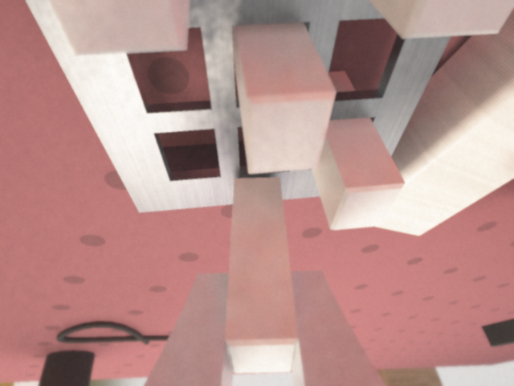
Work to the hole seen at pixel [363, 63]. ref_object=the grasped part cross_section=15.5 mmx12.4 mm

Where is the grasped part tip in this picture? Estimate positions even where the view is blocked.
(257, 196)

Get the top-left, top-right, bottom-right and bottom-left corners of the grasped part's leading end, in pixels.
(237, 178), (277, 177), (276, 212), (240, 213)

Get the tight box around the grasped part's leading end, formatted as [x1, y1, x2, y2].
[237, 177, 277, 213]

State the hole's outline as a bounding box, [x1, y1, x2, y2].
[322, 16, 414, 102]

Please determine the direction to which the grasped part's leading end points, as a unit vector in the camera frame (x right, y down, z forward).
[-0.01, -0.68, 0.73]

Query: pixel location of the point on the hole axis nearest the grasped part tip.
(368, 71)

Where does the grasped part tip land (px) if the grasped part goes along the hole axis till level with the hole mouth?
(256, 189)

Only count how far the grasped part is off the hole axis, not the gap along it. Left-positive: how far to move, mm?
-33 mm

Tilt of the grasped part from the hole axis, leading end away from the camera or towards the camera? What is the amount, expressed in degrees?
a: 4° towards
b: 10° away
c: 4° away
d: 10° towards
b

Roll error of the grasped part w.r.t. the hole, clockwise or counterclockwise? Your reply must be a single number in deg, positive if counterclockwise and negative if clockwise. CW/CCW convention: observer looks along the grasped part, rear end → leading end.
1

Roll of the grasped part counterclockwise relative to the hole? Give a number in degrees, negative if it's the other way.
1

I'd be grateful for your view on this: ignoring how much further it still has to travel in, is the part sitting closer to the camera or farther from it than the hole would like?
farther

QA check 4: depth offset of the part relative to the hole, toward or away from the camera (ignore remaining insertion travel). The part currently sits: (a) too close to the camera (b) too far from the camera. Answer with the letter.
b
